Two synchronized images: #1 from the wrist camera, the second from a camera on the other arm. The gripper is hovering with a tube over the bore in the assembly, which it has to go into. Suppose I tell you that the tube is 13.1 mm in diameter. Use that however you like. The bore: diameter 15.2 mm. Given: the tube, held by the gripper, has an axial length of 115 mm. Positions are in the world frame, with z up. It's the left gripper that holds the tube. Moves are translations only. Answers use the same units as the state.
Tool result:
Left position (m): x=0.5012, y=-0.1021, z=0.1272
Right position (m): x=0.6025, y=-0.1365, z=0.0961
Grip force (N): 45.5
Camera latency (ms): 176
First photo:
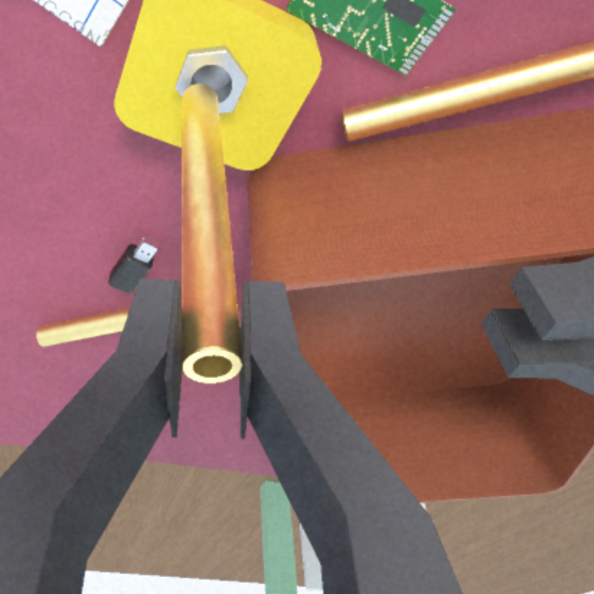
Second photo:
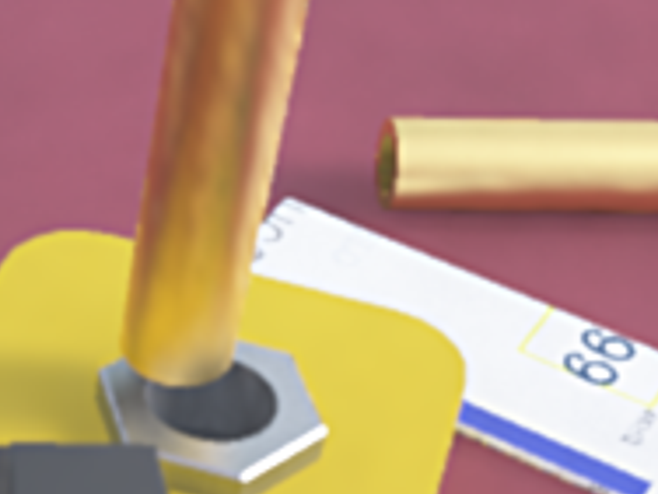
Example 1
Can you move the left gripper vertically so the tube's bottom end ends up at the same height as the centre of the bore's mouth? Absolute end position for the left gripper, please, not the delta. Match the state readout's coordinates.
x=0.5012, y=-0.1021, z=0.1231
